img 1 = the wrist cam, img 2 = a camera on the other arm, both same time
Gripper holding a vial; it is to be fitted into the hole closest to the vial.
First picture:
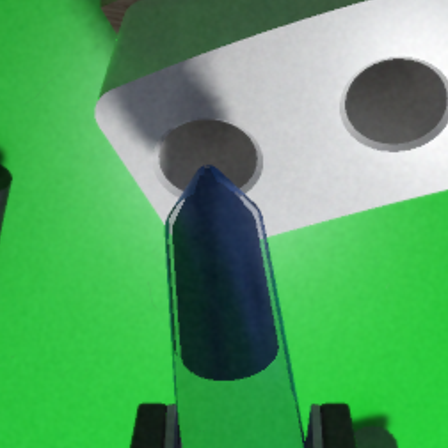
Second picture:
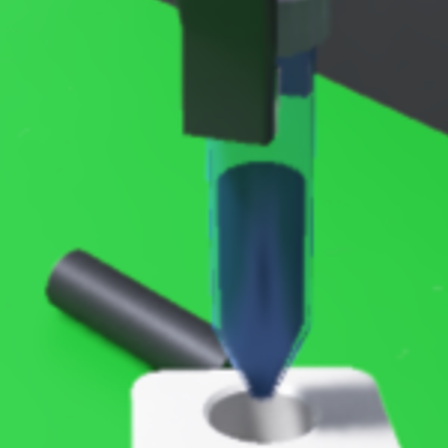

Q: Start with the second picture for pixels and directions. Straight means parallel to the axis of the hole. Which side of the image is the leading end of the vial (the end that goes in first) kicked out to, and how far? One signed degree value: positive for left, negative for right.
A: -2°
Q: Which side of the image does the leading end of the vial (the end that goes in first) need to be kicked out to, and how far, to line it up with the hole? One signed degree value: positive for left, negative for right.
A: 2°
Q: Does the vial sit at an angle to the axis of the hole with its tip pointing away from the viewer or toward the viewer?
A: away
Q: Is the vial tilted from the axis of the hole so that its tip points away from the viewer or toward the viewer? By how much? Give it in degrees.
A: 6° away
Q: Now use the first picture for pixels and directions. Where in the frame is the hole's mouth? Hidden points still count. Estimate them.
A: [207, 163]
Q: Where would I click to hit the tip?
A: [207, 173]
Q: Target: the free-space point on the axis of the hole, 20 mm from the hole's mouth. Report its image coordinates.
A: [204, 214]
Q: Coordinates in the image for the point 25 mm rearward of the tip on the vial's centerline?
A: [216, 242]
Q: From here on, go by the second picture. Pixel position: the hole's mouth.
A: [261, 411]
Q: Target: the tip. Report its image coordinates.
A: [262, 395]
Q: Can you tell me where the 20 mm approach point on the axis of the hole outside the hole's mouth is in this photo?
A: [264, 336]
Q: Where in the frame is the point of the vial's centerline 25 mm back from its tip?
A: [261, 304]
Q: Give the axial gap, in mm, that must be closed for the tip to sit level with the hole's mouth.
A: 4.5 mm
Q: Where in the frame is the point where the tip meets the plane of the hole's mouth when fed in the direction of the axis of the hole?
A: [261, 412]
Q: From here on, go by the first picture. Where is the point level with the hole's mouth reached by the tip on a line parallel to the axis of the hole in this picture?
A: [208, 162]
